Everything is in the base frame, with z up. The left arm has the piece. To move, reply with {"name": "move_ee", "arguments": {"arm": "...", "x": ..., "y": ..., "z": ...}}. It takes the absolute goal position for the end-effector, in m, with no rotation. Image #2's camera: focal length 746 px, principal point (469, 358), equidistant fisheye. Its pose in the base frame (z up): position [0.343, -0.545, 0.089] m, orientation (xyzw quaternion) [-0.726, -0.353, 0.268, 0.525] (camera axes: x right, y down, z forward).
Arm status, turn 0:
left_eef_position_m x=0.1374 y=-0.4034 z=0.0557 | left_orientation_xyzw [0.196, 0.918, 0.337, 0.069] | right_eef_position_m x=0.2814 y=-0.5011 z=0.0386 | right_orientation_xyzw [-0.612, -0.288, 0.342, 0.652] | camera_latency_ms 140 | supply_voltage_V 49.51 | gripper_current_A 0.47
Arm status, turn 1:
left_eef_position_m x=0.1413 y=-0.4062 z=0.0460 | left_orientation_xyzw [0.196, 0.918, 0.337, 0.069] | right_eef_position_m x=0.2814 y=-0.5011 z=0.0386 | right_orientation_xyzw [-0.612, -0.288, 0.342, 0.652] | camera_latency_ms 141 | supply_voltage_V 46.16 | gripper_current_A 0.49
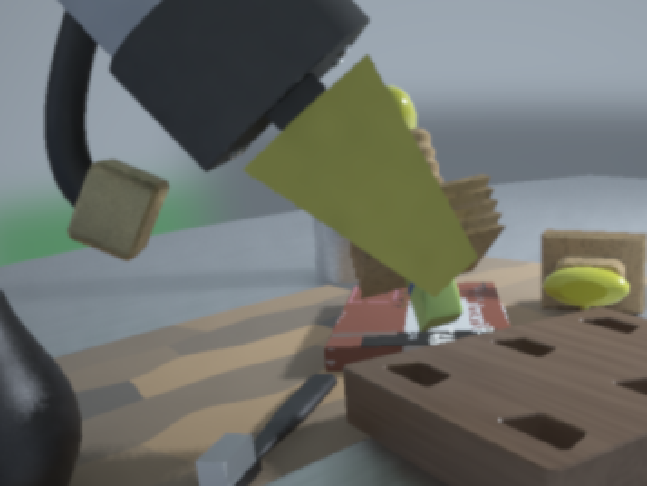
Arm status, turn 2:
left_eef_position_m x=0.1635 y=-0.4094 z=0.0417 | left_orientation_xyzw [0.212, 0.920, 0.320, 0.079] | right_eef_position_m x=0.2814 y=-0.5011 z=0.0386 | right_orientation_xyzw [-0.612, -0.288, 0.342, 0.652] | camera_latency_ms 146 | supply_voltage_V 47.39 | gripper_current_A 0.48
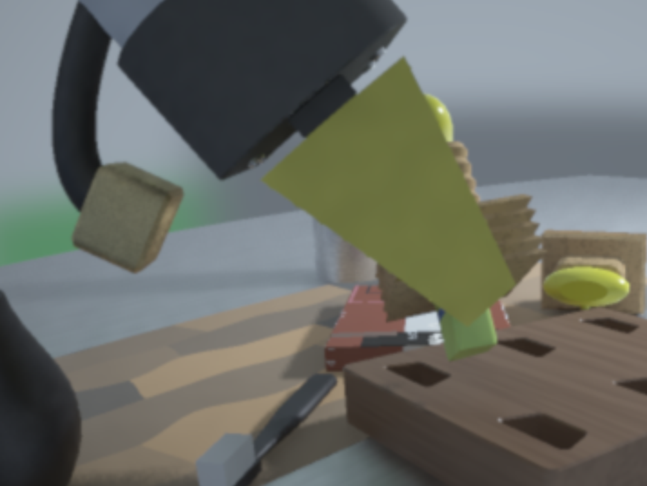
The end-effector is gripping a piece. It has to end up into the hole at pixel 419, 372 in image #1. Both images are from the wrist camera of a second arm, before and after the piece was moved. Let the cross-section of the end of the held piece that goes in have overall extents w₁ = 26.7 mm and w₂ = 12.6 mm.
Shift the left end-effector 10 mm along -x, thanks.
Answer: {"name": "move_ee", "arguments": {"arm": "left", "x": 0.1535, "y": -0.4094, "z": 0.0417}}
